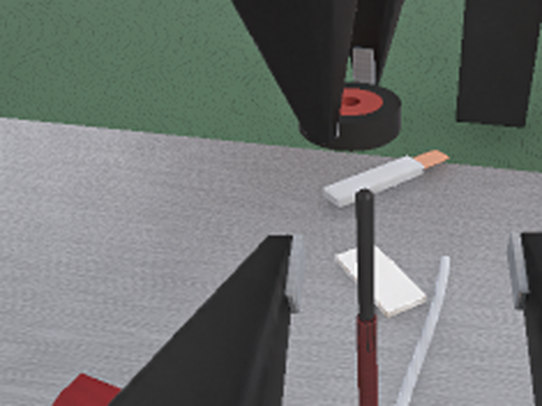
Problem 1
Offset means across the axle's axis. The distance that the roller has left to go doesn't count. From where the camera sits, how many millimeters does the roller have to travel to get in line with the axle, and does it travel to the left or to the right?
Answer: 4 mm, to the right
